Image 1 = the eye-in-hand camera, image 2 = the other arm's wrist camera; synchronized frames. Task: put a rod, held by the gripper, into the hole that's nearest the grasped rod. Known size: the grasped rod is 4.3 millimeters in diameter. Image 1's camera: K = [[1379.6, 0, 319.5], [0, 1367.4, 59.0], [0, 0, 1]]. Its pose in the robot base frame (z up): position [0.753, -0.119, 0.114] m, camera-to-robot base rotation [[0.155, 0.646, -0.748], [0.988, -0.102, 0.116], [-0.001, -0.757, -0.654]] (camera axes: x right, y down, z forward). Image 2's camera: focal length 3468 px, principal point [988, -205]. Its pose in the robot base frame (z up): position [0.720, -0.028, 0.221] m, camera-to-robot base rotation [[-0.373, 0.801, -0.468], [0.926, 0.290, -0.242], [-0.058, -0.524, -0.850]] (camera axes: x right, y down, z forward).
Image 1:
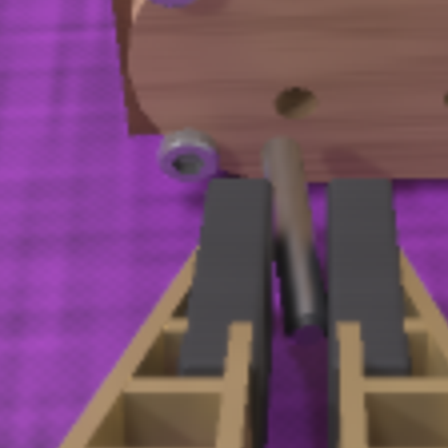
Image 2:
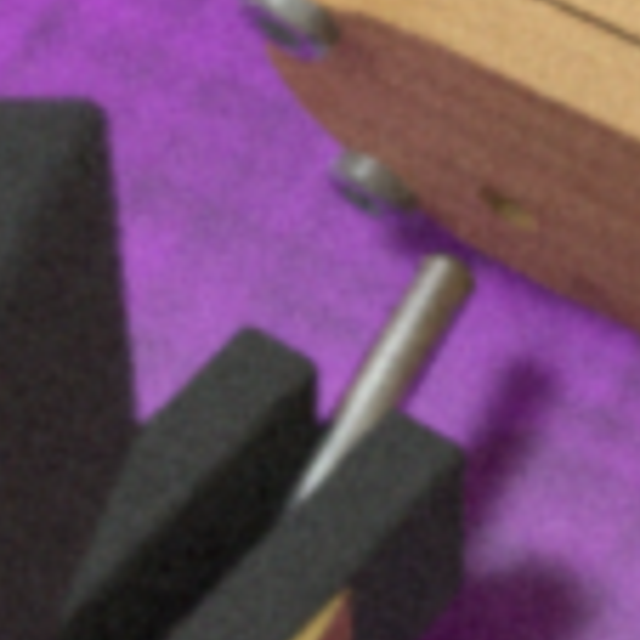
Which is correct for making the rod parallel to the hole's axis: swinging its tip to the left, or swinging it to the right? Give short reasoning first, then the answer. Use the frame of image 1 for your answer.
Tip at [280, 147]
20 mm back along its center line: [300, 285]
If it were straight, that would be at [284, 295]
The difference has a component of 16.6 px to the right
At about 10.65 px/mm, that's 16.6 / 10.65 = 1.6 mm
Its back end leans asin(1.6 / 20) = 5° that way, so its tip points to the left
=> Right

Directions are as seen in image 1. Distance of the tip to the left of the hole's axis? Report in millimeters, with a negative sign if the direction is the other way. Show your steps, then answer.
Tip at [280, 147], hole at [295, 103]
Gap along the axis ≈ 4.4 mm
Pushed straight in, it lands at [279, 119]
Its miss has a component of 17.1 px to the left
Scale that way ≈ 9.35 px/mm
Offset = 17.1 / 9.35 = 1.8 mm
=> 1.8

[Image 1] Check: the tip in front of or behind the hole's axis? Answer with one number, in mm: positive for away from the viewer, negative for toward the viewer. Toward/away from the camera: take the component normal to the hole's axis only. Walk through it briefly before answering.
Image 1: tip at [280, 147], hole at [295, 103]
Image 2: tip at [453, 265], hole at [505, 208]
Let g be the gap along the axis, d the offset away from image 1's camera, and s the offset to the right in image 1
s ≈ -1.8 mm
In image 1 it looks 4.6 mm out along the axis: 0.68 g + 0.73 d + 0.01 s = 4.6
In image 2 it looks 4.9 mm out along the axis: 0.96 g + 0.25 d - 0.11 s = 4.9
Solving: g = 4.3 mm, d = 2.3 mm
=> 2.3

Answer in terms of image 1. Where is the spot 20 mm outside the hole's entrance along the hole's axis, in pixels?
[302, 244]

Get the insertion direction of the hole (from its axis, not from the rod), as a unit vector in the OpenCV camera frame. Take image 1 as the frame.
[-0.04, -0.65, 0.76]

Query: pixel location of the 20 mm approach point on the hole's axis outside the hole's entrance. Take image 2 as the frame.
[336, 465]

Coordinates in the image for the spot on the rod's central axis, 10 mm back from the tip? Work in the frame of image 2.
[378, 392]

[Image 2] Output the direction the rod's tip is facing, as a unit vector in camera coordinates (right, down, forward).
[0.41, -0.75, 0.51]

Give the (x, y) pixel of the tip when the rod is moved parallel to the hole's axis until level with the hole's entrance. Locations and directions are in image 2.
[489, 211]

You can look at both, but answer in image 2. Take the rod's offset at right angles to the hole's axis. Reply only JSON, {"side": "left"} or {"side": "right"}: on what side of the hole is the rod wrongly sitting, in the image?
{"side": "left"}
